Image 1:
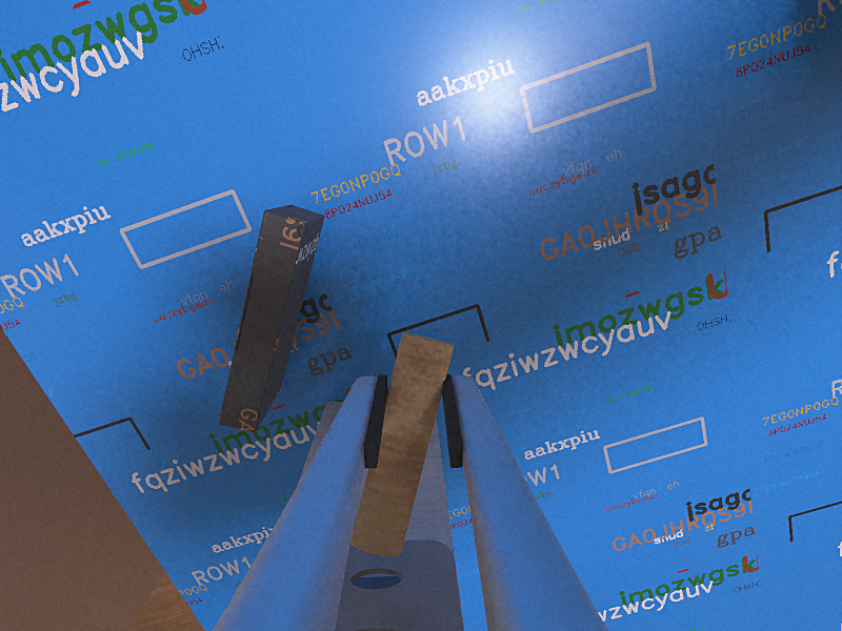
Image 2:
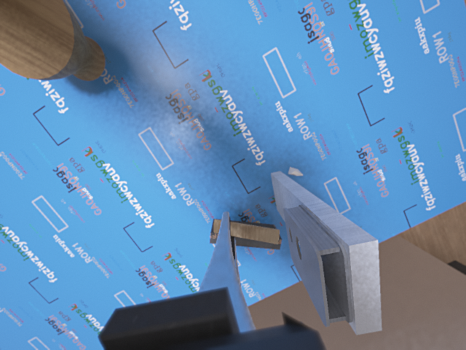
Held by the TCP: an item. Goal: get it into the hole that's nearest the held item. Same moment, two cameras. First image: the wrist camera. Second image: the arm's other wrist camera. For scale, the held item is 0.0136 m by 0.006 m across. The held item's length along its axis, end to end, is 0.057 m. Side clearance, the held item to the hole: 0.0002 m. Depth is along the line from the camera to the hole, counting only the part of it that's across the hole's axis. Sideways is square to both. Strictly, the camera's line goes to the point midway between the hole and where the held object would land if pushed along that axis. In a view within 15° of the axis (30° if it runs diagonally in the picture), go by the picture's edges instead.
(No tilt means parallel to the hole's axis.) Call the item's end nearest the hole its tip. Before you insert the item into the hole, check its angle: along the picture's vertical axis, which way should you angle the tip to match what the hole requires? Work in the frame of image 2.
Up
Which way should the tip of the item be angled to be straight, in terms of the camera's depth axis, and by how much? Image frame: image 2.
Away from the camera, 3°
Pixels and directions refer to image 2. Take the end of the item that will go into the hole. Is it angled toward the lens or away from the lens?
Toward the lens
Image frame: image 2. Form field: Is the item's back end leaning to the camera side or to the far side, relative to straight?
The back end leans 3° to the far side.
